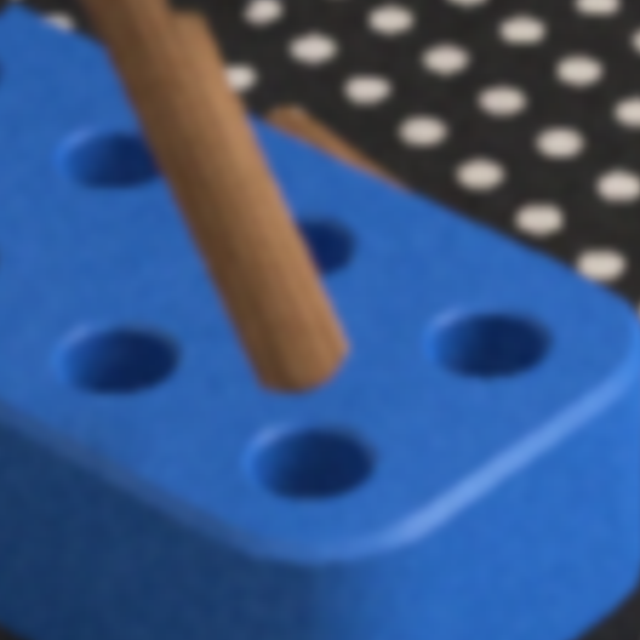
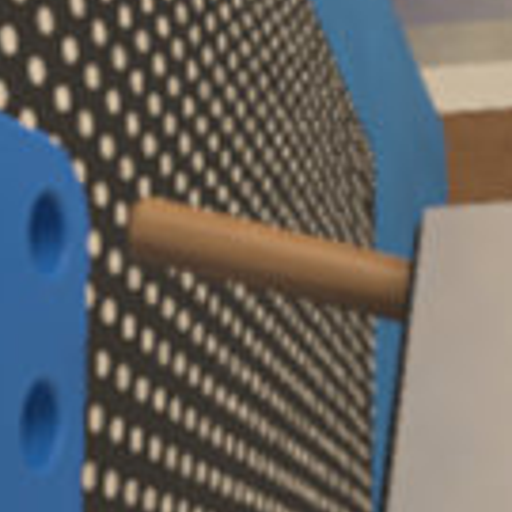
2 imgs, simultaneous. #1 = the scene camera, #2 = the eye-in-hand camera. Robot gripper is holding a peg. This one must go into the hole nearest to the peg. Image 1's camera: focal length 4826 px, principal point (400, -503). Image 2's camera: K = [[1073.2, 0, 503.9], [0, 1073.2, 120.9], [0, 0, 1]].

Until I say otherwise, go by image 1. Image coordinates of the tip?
(307, 373)

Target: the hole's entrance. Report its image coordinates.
(311, 459)

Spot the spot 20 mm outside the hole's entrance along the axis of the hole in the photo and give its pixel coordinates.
(306, 221)

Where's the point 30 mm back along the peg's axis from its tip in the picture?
(147, 22)

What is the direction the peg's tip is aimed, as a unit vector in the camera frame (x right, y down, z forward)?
[0.35, 0.86, 0.36]

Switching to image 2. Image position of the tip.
(128, 225)

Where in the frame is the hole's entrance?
(50, 235)

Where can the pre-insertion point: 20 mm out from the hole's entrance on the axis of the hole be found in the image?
(238, 221)

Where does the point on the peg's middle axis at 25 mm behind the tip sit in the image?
(359, 280)

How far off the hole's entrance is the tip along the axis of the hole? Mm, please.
8.0 mm

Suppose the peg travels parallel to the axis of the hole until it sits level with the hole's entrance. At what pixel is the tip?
(54, 230)

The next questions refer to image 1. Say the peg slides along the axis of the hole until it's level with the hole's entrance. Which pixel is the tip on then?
(309, 467)

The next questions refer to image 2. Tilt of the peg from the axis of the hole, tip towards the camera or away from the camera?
Towards

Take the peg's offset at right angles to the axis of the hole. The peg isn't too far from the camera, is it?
Yes, it is.

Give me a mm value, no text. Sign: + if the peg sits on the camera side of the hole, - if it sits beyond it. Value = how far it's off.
-0.9

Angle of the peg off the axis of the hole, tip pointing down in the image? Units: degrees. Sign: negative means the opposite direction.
-18

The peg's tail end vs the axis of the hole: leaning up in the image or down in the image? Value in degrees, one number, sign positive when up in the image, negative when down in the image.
-18
